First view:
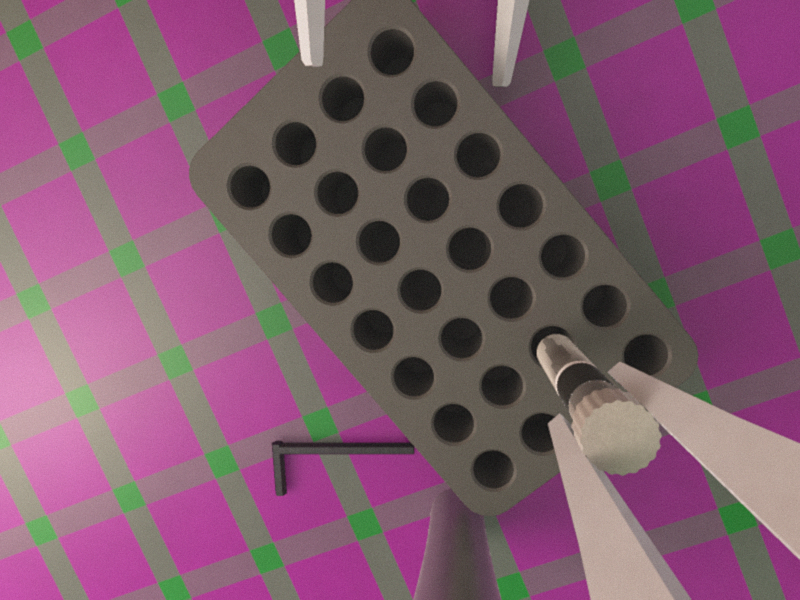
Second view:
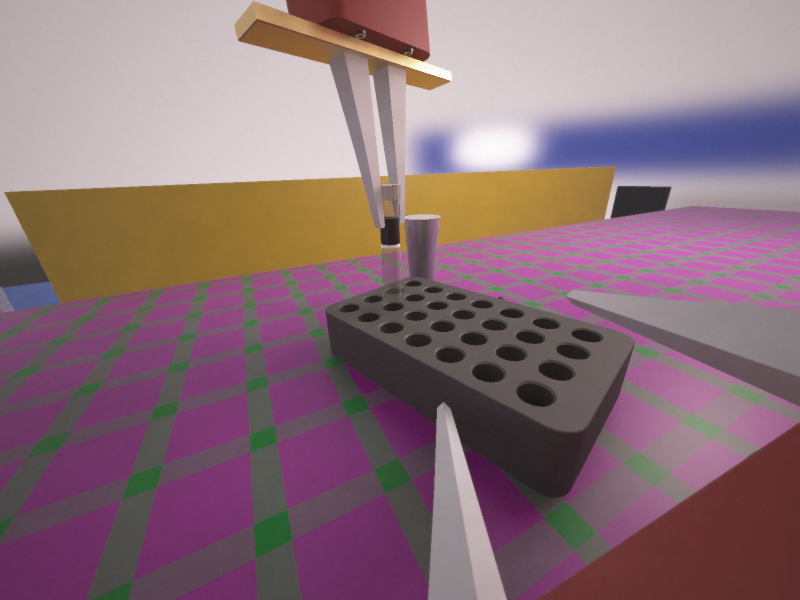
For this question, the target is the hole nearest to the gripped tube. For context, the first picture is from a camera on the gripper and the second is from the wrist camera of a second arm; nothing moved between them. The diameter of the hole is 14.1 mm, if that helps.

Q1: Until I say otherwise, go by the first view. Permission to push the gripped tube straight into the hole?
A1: Yes. It's lined up and straight, so slide it straight in.
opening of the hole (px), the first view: (552, 347)
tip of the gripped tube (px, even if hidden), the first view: (555, 352)
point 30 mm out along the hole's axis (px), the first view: (571, 371)
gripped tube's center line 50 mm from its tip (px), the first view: (593, 401)
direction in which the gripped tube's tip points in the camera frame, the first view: [0.11, -0.14, 0.98]
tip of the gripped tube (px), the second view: (392, 297)
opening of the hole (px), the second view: (392, 306)
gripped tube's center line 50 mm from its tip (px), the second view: (389, 222)
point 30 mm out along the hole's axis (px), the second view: (390, 264)
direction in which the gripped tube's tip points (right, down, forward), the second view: [0.03, 0.92, 0.39]
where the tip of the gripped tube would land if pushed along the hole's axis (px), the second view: (393, 306)
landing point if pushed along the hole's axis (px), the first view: (552, 347)
